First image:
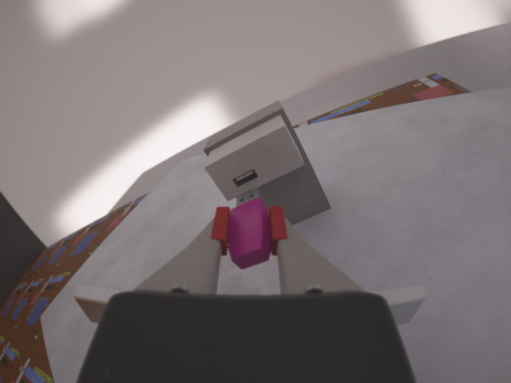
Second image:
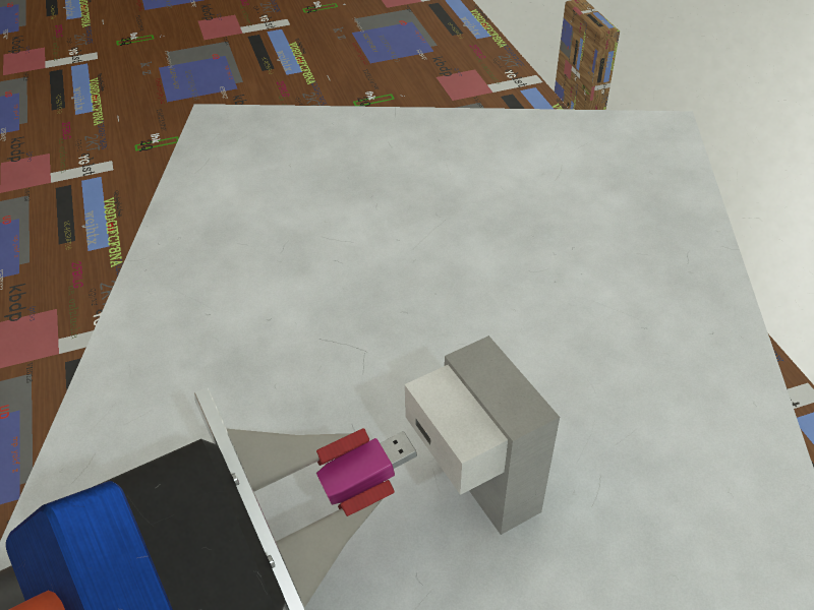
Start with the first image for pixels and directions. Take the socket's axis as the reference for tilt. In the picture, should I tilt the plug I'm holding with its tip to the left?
No

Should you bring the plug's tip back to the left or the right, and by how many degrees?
The right, 2°

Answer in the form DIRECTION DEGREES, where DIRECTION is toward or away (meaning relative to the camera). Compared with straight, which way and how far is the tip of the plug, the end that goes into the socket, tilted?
toward 8

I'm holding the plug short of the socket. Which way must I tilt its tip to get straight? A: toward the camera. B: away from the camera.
B

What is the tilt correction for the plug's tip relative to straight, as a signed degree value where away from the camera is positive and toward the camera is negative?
+8°

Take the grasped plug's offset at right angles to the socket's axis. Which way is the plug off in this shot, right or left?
It's off to the right.

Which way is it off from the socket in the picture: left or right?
Right

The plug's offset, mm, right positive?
2 mm

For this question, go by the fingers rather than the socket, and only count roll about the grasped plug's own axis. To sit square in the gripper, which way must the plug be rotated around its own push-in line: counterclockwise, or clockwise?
It must be rotated clockwise, by 29 degrees.

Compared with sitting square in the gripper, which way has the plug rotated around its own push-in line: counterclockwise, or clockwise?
It has rotated counterclockwise, by 29 degrees.

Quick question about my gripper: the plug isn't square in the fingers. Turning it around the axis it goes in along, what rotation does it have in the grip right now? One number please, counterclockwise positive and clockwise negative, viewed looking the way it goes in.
29°

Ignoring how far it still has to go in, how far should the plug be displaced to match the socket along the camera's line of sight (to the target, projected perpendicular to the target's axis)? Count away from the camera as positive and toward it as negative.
-6 mm

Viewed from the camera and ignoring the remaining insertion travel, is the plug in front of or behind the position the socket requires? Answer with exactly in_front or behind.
behind
